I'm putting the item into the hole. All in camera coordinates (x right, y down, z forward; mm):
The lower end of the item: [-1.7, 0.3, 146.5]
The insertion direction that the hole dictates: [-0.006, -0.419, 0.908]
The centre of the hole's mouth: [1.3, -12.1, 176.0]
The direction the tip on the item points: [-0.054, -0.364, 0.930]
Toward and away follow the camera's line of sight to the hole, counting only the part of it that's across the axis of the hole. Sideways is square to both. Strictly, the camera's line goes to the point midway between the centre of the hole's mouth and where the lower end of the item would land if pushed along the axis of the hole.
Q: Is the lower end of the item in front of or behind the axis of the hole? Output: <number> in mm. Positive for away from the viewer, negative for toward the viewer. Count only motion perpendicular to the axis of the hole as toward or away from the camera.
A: -1

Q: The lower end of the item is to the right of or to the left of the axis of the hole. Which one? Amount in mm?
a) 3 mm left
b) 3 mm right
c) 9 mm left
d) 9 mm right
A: a

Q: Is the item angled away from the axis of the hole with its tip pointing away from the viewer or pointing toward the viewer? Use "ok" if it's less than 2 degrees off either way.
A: away

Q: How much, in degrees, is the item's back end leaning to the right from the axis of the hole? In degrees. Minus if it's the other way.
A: 3
